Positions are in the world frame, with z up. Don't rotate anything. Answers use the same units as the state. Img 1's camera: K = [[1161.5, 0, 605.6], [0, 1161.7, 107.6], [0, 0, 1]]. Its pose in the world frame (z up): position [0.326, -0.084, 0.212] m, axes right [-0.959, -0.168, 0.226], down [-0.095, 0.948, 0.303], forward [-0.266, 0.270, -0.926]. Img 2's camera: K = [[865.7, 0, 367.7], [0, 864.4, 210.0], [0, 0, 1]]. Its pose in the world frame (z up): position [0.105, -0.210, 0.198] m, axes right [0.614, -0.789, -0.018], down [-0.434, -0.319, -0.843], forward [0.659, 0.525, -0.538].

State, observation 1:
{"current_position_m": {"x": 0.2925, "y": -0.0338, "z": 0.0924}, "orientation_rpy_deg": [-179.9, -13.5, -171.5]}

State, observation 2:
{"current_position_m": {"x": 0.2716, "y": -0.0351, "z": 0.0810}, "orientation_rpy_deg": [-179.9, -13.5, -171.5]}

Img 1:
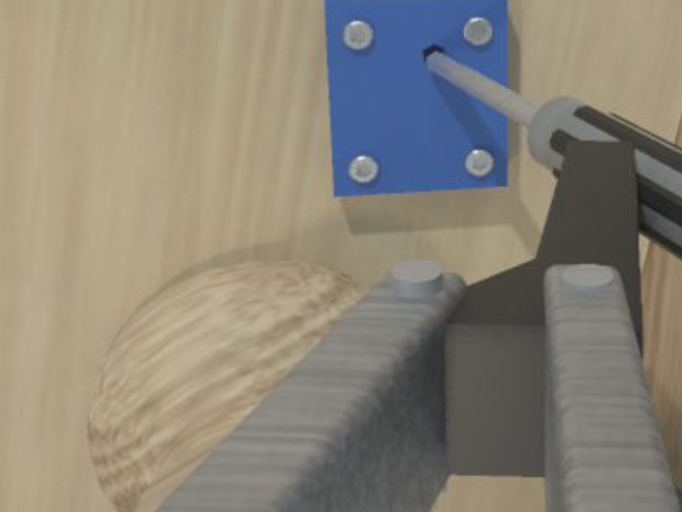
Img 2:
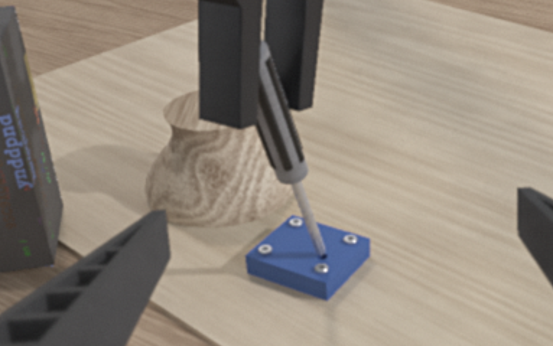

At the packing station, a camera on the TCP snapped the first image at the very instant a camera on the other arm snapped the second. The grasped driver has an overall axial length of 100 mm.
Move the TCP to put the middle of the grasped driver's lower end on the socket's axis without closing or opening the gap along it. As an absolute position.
{"x": 0.2717, "y": -0.0356, "z": 0.0810}
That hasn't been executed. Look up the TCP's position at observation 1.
{"x": 0.2925, "y": -0.0338, "z": 0.0924}
